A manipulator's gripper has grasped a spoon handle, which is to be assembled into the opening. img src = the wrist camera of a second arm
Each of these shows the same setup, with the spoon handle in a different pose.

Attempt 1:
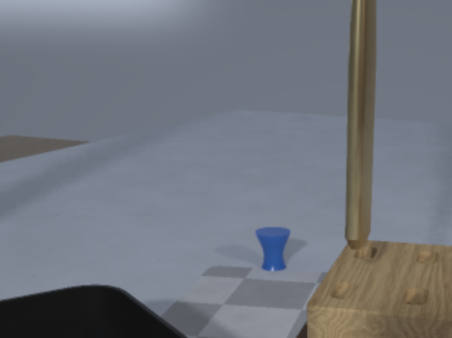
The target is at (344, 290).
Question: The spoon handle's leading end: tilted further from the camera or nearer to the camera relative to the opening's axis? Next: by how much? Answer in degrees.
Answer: 0°

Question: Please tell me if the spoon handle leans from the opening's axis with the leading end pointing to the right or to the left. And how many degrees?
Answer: 0°

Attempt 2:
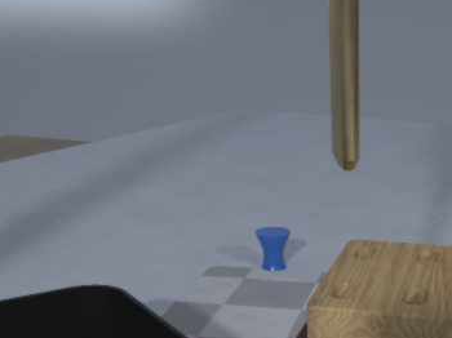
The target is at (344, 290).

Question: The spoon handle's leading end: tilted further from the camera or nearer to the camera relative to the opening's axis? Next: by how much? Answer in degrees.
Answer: Further, 7°

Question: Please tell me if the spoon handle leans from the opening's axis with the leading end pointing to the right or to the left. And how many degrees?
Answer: Right, 2°

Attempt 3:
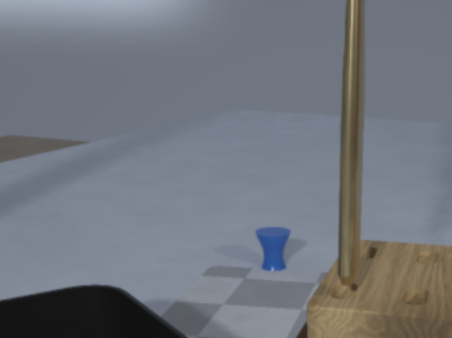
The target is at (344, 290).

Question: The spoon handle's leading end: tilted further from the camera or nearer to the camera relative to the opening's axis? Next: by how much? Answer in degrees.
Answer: Nearer, 2°

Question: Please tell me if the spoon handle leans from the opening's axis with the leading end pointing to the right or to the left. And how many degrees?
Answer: 0°

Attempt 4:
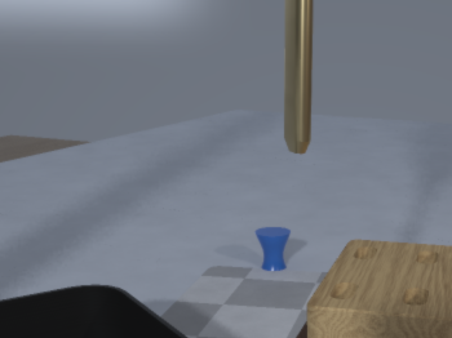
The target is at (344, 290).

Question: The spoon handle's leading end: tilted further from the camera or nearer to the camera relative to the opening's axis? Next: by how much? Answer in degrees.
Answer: Nearer, 3°

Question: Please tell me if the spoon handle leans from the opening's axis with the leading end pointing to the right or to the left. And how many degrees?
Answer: Left, 1°

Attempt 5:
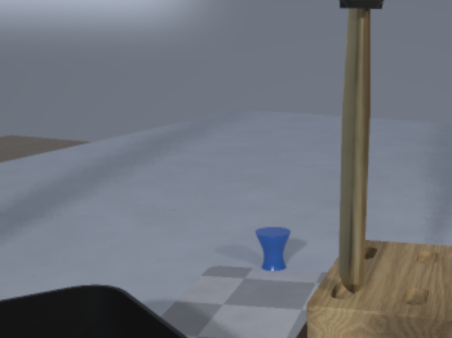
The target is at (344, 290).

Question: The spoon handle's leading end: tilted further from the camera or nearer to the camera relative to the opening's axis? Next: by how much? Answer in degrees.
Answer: Further, 2°

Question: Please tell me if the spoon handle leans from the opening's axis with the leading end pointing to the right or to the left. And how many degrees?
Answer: Left, 1°

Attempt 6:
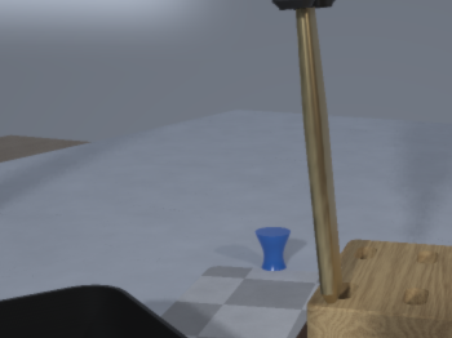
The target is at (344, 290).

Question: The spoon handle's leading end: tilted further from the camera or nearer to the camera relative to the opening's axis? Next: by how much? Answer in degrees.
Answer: Nearer, 1°

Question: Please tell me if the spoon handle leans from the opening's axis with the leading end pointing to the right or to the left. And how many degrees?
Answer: Right, 6°

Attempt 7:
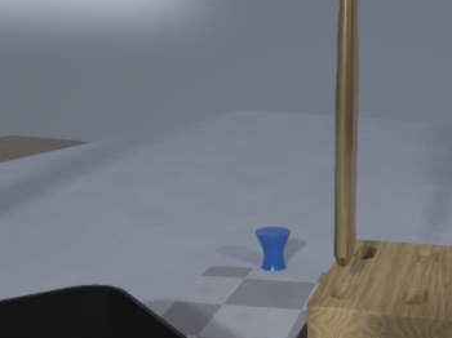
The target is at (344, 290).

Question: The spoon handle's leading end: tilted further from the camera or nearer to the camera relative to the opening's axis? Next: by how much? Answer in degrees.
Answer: 0°

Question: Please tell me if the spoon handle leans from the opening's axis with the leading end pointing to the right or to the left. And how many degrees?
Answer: 0°

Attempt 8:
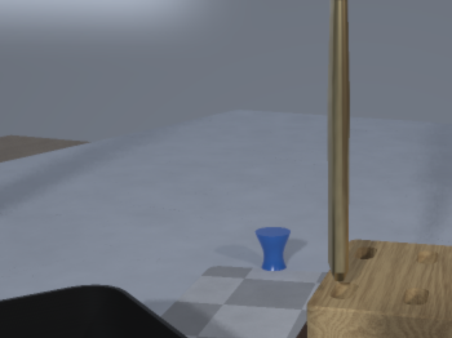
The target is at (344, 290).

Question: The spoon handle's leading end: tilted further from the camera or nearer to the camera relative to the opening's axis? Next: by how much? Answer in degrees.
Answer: Further, 1°

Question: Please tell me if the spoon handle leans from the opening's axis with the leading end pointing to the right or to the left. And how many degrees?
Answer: 0°
